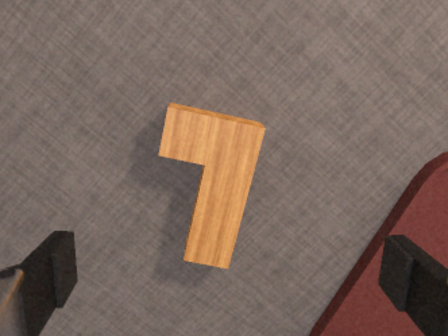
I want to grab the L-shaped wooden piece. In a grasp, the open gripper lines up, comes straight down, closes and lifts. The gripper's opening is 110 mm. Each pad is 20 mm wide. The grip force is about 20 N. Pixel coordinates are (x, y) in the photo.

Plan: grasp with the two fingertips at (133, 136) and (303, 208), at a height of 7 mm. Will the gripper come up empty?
No.
